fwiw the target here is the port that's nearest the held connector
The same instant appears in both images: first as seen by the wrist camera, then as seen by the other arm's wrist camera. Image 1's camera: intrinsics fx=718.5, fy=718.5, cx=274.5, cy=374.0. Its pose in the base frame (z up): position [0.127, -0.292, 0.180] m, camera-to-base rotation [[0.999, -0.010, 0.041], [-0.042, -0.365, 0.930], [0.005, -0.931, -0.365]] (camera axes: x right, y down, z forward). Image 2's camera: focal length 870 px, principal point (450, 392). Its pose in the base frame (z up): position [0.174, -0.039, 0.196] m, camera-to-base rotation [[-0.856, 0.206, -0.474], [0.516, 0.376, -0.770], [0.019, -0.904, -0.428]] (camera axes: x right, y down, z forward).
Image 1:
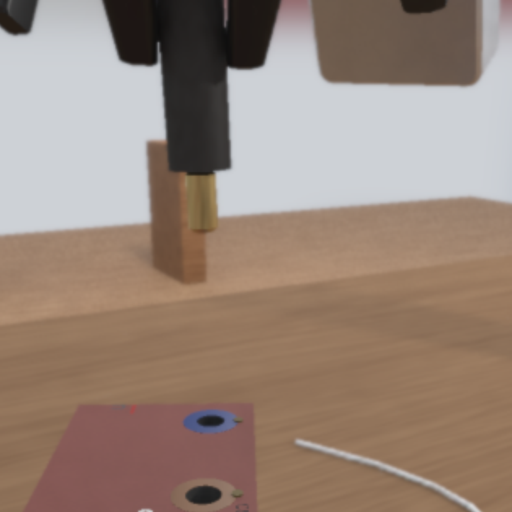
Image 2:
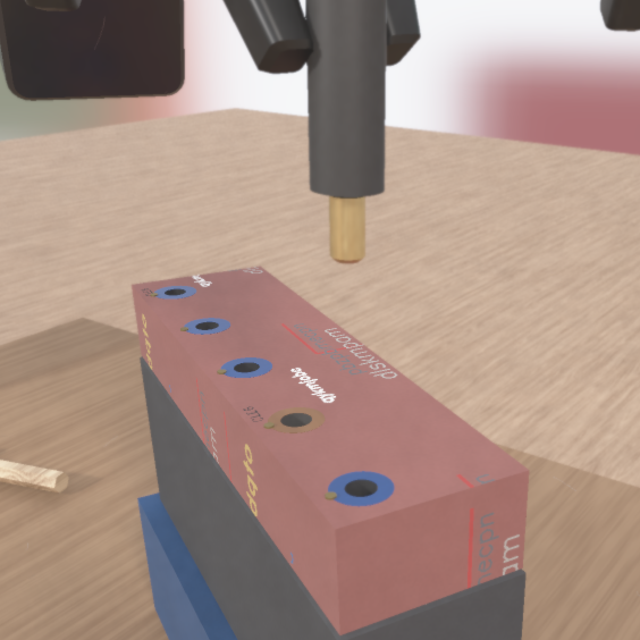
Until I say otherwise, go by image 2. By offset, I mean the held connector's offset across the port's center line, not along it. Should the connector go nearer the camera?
Yes
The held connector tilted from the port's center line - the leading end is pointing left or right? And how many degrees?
1.4° left
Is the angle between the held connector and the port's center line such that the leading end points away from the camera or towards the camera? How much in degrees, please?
0.7° towards
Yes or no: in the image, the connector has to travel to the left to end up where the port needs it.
No
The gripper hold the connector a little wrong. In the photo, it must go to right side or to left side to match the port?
Right side
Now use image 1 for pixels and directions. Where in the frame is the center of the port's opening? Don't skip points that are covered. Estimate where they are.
(210, 421)
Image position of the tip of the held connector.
(203, 231)
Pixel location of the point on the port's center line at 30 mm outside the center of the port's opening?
(206, 279)
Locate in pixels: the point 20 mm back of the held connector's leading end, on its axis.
(196, 115)
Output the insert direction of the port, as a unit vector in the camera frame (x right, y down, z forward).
[-0.01, 0.93, 0.37]
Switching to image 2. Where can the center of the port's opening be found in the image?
(361, 488)
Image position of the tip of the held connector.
(347, 260)
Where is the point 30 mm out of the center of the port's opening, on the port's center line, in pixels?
(356, 325)
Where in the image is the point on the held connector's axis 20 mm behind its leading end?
(346, 127)
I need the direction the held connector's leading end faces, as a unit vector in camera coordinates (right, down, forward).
[-0.04, 0.91, 0.41]
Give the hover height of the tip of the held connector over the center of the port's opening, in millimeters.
40
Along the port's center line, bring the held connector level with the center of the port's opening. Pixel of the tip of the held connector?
(354, 480)
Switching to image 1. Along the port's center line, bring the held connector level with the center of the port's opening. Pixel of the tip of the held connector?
(209, 427)
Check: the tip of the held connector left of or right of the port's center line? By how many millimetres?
0 mm
